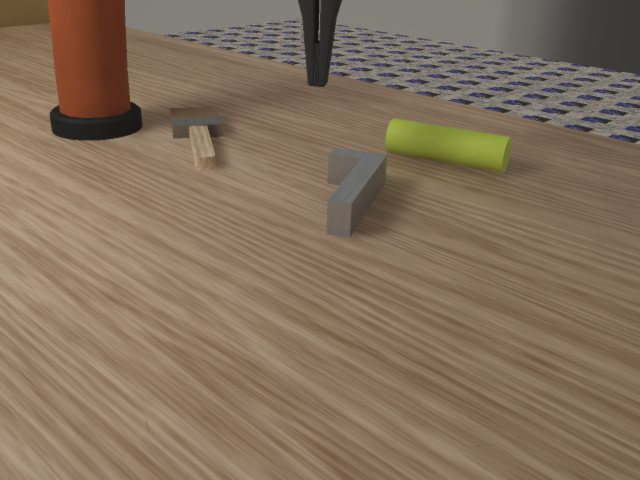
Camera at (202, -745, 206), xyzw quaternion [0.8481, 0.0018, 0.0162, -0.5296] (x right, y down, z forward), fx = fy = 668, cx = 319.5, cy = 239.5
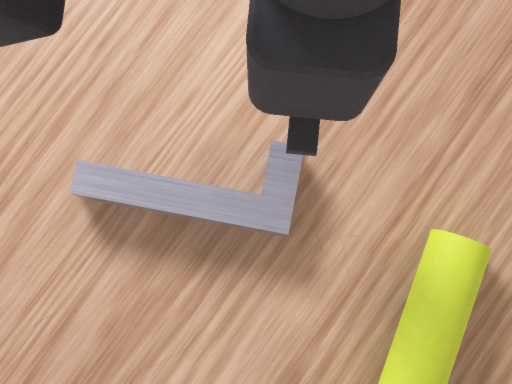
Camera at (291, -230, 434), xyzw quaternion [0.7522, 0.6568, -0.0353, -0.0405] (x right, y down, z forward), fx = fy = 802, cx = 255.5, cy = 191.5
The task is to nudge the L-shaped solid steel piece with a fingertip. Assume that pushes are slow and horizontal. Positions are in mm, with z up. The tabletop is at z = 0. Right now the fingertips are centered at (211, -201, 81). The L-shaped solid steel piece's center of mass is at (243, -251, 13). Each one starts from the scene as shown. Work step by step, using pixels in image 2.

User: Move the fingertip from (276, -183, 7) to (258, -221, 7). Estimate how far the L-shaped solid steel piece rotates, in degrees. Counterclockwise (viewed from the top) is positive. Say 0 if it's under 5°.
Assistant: Center of mass: (204, 194)
Path: (340, 239) to (263, 214)
The line of the push goes through the center of mass.
That leaves almost no lever to turn it.
Answer: 0

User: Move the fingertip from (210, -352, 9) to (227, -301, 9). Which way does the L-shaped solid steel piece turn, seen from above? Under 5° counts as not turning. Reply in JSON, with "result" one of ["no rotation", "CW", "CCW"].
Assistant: Center of mass: (204, 194)
Path: (9, 157) to (108, 176)
The line of the push goes through the center of mass.
That leaves almost no lever to turn it.
Answer: {"result": "no rotation"}

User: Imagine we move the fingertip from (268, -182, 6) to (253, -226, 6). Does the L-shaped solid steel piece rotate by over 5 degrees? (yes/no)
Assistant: Center of mass: (204, 194)
Path: (338, 222) to (253, 206)
Looking along the push, its line passes 1 mm left of the center of mass.
That leaves almost no lever to turn it.
Answer: no

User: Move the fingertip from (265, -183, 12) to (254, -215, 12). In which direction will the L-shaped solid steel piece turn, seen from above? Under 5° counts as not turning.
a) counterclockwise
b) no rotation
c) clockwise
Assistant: Center of mass: (204, 194)
Path: (336, 217) to (275, 205)
Looking along the push, its line passes 1 mm right of the center of mass.
That leaves almost no lever to turn it.
Answer: b

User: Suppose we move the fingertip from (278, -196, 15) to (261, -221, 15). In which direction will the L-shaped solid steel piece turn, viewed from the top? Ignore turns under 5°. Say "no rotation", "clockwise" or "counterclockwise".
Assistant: Center of mass: (204, 194)
Path: (317, 244) to (266, 218)
Looking along the push, its line passes 3 mm right of the center of mass.
That leaves almost no lever to turn it.
Answer: no rotation
